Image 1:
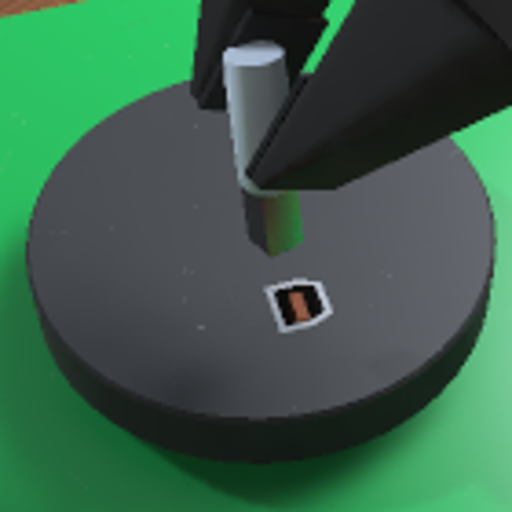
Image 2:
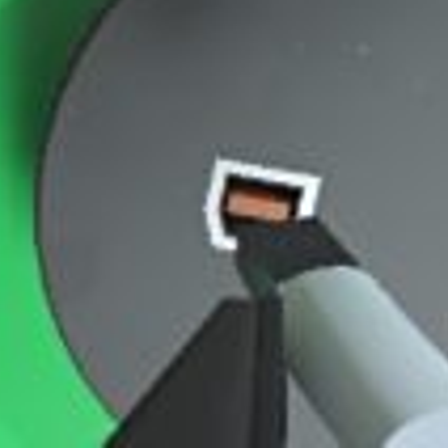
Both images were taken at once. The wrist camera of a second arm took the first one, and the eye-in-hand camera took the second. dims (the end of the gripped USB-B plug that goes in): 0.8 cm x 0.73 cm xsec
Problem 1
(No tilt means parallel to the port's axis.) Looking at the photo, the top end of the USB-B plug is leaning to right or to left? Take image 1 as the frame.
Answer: left

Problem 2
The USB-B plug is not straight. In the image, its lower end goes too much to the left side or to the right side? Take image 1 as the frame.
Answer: right

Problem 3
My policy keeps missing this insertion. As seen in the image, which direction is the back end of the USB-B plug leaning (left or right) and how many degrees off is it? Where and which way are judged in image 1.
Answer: Left, 4 degrees

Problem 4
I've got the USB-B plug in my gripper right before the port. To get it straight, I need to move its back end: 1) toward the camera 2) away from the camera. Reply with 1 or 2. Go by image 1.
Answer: 1

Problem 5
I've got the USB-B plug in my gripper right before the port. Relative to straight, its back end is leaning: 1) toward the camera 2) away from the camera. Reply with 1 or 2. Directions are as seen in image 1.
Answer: 2

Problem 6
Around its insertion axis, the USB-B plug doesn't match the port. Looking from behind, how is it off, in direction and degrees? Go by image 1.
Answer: Counter-clockwise by 13°

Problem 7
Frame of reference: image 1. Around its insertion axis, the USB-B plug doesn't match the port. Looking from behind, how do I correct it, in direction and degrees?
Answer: Clockwise by 13°

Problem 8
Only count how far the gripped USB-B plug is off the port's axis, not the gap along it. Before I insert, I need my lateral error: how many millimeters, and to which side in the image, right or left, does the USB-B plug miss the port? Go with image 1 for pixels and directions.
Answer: 3.6 mm, left

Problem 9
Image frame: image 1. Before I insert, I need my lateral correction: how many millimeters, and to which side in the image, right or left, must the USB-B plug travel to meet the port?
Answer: 3.6 mm, right
